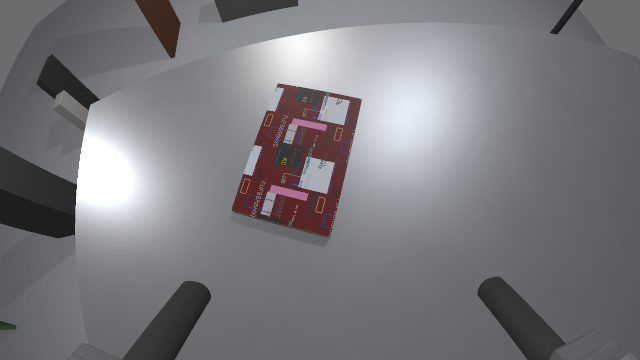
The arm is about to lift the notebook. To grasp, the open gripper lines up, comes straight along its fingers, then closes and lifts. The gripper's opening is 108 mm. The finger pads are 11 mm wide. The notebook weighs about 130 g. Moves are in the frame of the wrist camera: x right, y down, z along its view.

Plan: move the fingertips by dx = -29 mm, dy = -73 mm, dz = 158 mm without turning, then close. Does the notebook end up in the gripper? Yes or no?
No
